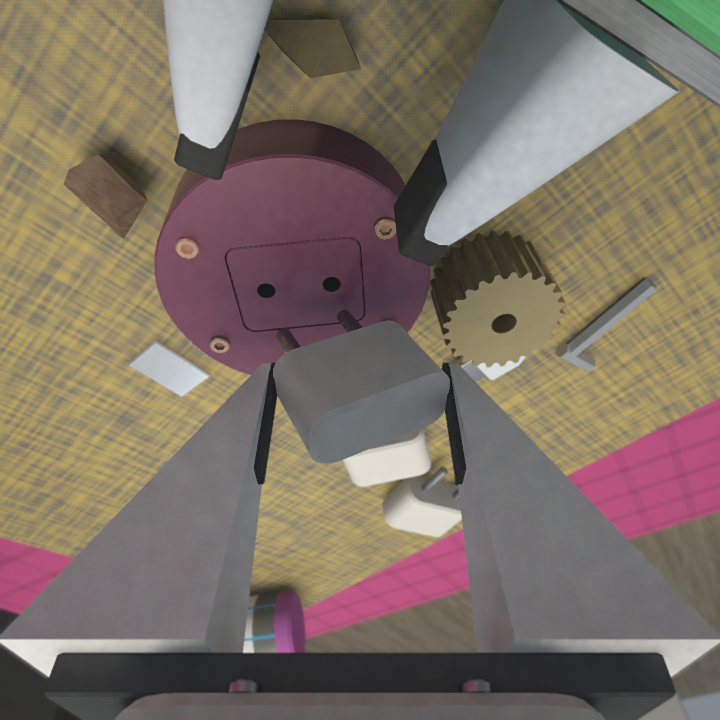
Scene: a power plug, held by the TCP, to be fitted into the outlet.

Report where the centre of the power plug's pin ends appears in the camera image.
(313, 324)
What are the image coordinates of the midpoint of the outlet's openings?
(299, 287)
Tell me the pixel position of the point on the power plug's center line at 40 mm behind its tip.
(378, 411)
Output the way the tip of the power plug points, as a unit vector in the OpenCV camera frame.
[-0.45, -0.57, 0.69]
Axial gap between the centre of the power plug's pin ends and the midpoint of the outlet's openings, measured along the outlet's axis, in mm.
7 mm
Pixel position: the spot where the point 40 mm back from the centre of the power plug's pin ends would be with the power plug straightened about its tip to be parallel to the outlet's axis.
(315, 432)
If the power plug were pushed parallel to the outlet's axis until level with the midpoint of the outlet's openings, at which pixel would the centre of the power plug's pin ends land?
(312, 308)
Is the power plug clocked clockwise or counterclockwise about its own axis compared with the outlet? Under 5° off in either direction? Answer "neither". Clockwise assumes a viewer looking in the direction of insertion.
neither
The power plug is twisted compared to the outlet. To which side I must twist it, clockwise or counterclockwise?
Counterclockwise
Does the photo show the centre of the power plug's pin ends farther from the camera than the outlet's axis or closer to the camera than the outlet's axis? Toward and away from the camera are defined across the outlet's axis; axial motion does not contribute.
farther
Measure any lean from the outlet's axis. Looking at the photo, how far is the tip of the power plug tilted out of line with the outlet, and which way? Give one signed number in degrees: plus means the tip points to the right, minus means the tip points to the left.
-22°
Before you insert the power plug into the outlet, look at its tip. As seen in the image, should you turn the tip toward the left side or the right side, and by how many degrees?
The right side, 22 degrees
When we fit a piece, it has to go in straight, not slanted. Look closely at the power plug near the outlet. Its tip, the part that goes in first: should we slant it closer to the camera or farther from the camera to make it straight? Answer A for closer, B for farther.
A
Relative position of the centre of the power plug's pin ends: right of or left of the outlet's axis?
right
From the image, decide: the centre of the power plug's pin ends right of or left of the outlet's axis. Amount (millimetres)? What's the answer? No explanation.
right, 4 mm
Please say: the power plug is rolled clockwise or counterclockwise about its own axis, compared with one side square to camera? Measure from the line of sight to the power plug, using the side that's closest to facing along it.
clockwise
